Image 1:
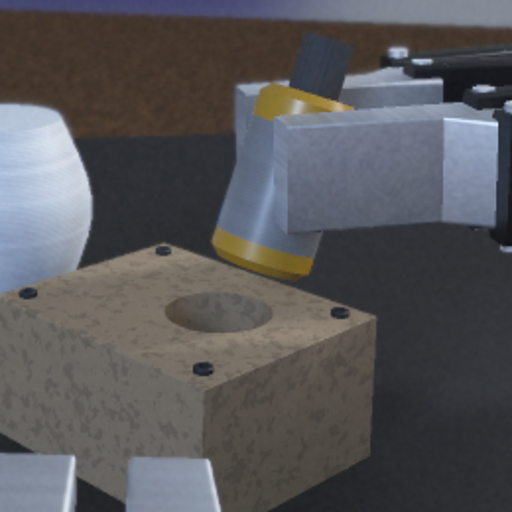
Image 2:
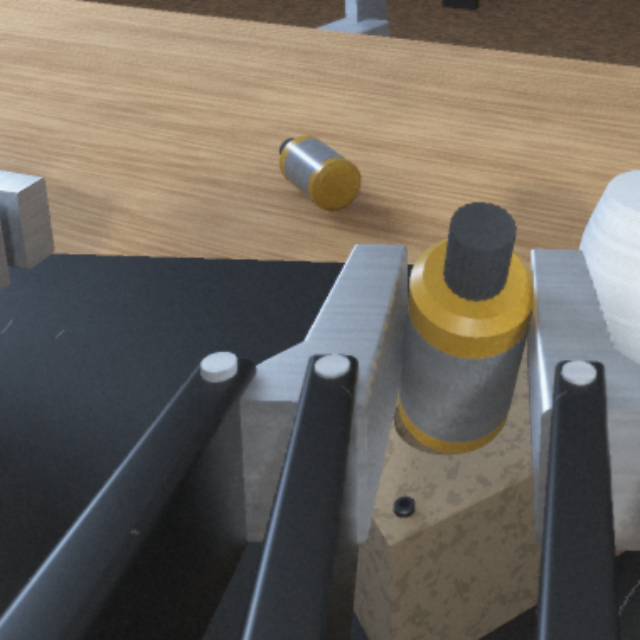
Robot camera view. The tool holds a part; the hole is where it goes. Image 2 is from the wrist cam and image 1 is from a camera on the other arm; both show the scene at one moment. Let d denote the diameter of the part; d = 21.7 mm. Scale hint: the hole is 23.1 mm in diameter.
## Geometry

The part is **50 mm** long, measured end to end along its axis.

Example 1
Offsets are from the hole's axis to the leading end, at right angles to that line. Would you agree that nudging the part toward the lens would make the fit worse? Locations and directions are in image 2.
Yes
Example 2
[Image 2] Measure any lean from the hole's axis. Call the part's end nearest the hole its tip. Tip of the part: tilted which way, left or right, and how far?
5.7° to the left
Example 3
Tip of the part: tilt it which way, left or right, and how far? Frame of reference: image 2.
5.7° to the right
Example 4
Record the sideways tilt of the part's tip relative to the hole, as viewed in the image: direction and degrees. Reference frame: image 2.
Left, 5.7°
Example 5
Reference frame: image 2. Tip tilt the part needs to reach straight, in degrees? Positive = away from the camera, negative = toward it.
-19.4°
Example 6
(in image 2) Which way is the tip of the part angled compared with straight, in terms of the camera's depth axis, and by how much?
Away from the camera, 19.4°
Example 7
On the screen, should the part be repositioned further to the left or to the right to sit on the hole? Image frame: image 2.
It should be repositioned further to the left.
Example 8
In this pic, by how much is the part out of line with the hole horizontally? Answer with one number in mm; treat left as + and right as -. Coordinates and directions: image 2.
-1 mm
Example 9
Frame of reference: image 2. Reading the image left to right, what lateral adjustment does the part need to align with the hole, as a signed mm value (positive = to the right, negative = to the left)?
-1 mm
